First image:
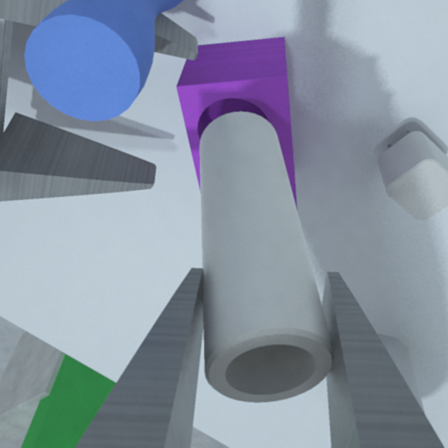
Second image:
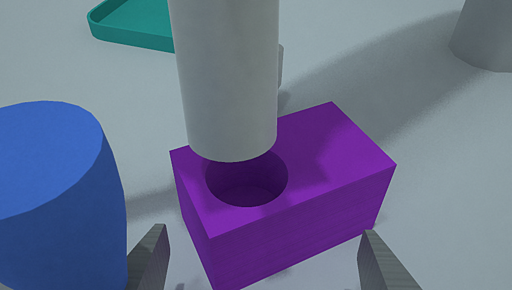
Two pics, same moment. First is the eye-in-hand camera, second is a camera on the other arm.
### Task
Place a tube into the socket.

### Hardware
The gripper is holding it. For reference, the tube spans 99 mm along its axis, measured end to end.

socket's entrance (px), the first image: x=233, y=130
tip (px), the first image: x=239, y=146
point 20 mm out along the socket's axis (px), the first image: x=230, y=155
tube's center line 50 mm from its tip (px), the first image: x=251, y=231
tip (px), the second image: x=232, y=134
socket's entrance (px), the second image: x=246, y=173
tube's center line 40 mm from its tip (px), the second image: x=225, y=26
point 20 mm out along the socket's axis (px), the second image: x=246, y=136
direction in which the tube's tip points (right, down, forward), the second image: [0.01, 0.81, 0.59]
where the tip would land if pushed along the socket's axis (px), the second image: x=233, y=170
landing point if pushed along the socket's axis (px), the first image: x=241, y=122

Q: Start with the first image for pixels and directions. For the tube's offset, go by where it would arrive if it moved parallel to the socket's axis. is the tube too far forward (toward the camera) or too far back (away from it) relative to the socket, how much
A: too far forward, 4.7 mm

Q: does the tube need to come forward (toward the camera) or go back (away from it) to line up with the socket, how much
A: back, 4.7 mm

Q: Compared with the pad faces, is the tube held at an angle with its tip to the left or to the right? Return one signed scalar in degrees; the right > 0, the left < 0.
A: -8

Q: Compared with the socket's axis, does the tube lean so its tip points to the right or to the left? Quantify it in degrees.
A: left, 8°

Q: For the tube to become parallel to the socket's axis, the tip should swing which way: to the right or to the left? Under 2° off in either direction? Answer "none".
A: right

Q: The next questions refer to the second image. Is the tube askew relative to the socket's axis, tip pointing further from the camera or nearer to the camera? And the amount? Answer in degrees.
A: nearer, 8°

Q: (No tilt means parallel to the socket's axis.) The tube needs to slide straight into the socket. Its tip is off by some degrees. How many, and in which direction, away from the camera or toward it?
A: 8 degrees, toward the camera.

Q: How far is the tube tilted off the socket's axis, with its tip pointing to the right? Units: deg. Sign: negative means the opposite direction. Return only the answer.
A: 1
